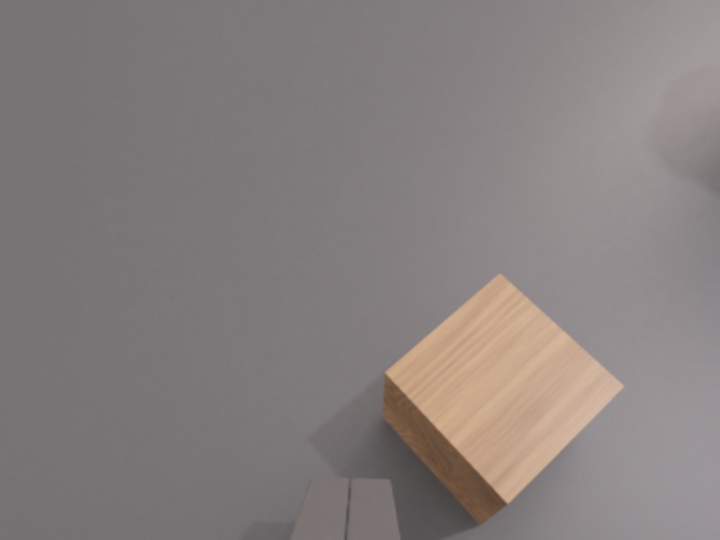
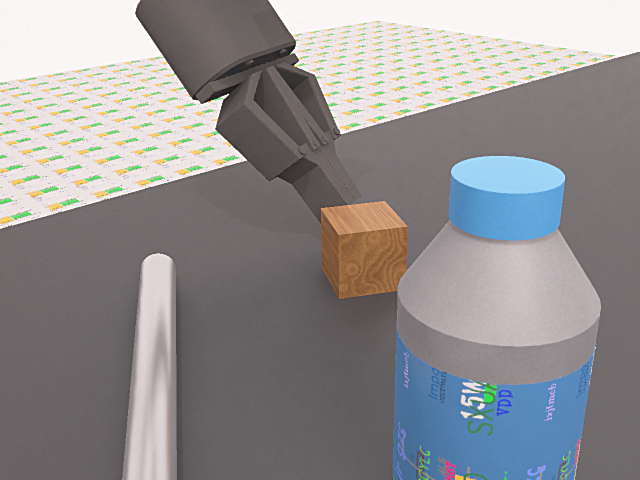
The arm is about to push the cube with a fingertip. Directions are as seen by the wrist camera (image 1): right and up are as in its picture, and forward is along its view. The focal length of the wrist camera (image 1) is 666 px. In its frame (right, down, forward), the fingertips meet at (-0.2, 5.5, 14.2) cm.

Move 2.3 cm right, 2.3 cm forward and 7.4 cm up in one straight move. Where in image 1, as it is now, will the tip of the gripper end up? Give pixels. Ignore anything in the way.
(442, 194)

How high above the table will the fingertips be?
3.6 cm

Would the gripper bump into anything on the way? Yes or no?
Yes
